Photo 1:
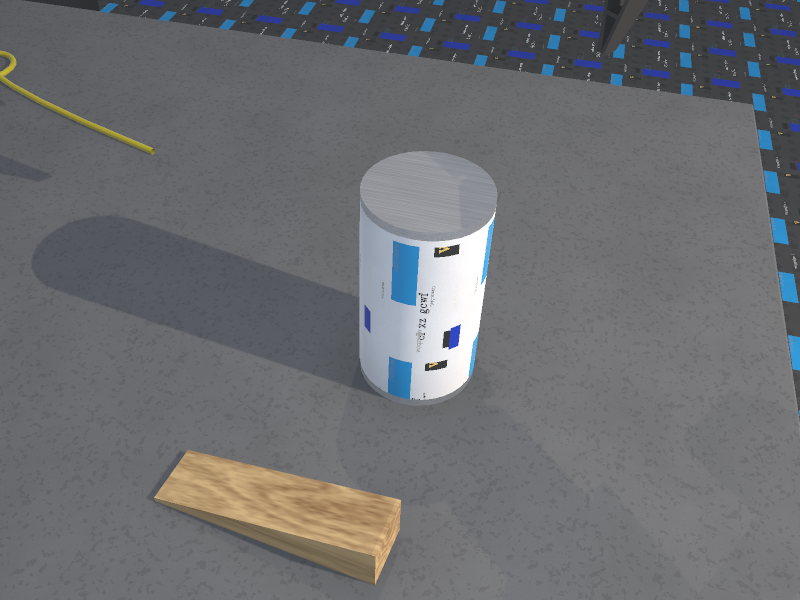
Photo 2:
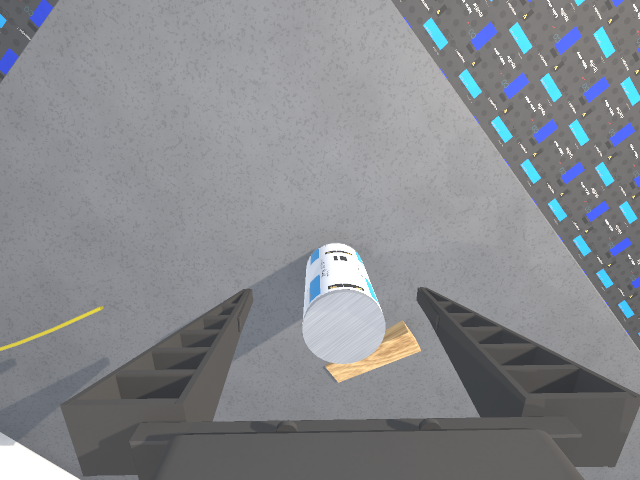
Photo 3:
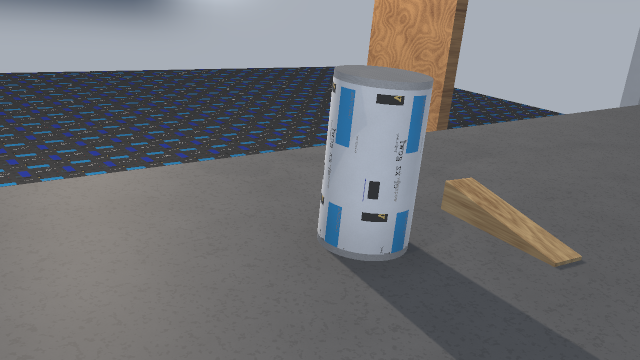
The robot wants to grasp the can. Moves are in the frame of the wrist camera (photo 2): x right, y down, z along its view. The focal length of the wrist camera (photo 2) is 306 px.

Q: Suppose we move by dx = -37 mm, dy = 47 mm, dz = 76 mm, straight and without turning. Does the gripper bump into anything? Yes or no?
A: No

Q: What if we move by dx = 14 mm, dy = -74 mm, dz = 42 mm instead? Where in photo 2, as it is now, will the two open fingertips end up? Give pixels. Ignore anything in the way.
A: (289, 169) and (418, 168)

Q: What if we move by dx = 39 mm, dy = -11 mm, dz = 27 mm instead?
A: (328, 268) and (468, 267)

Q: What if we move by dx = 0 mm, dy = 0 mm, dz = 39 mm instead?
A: (266, 284) and (397, 283)

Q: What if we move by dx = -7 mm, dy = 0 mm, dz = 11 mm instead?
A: (243, 291) and (397, 290)
